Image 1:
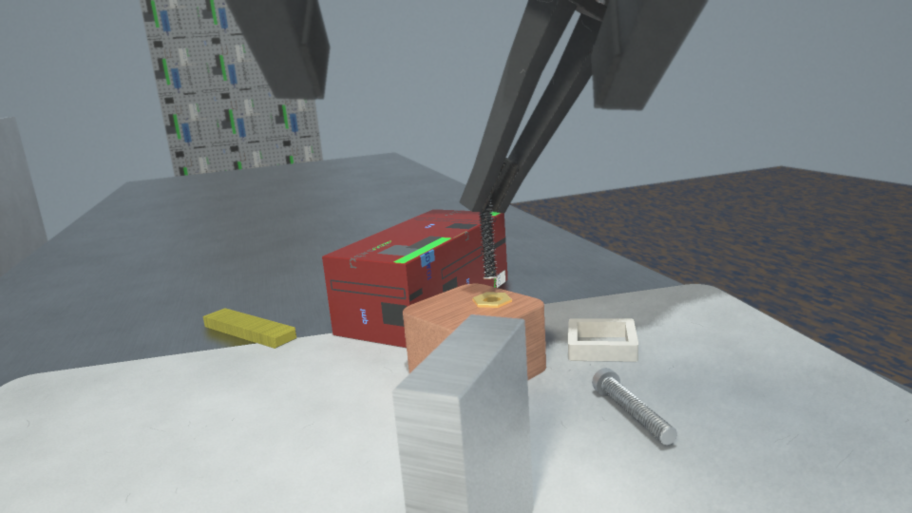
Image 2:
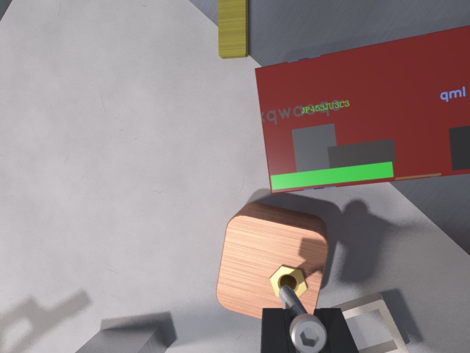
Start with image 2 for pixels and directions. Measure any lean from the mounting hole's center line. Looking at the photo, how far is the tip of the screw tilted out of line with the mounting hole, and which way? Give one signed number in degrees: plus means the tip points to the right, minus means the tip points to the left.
-12°

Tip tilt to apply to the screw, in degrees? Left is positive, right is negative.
-12°

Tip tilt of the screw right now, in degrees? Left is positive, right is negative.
+12°

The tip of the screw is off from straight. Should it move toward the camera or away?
toward
